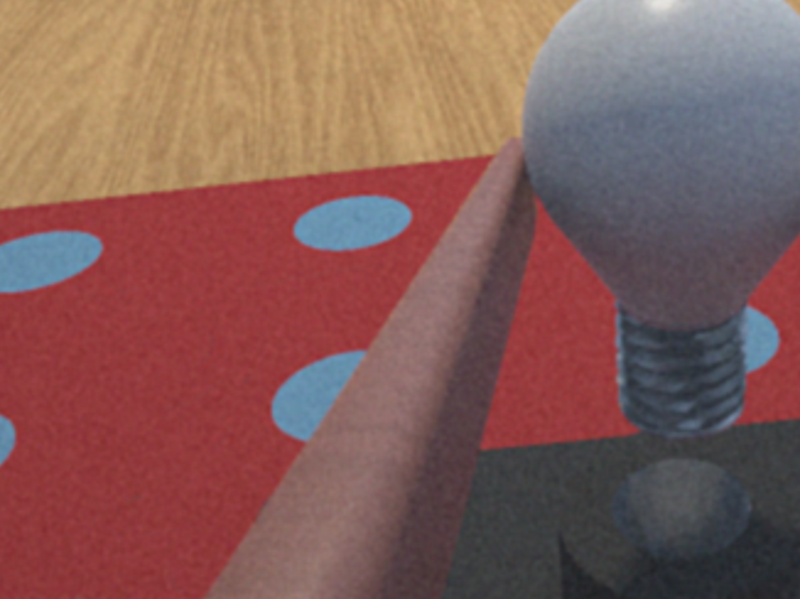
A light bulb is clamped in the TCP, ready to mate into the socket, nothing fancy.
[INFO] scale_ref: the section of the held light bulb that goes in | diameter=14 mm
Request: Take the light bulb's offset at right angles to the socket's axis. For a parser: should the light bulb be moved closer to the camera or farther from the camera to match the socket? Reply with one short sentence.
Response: It should be moved closer to the camera.
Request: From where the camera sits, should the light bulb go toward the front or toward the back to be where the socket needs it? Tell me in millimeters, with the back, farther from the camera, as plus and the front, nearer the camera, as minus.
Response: -1.8 mm
